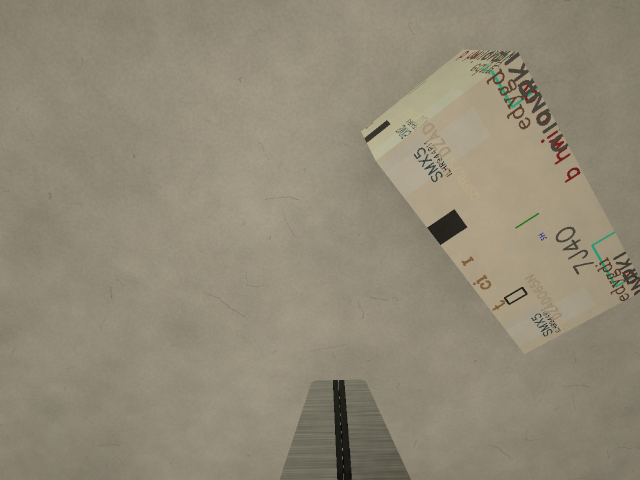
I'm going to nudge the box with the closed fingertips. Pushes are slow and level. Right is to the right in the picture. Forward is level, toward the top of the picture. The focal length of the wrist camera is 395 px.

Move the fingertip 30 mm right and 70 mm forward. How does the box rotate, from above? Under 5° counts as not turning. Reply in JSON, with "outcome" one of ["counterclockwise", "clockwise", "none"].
{"outcome": "clockwise"}

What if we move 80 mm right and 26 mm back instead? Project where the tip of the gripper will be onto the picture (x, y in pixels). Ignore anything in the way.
[557, 435]

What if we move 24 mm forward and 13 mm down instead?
[338, 300]
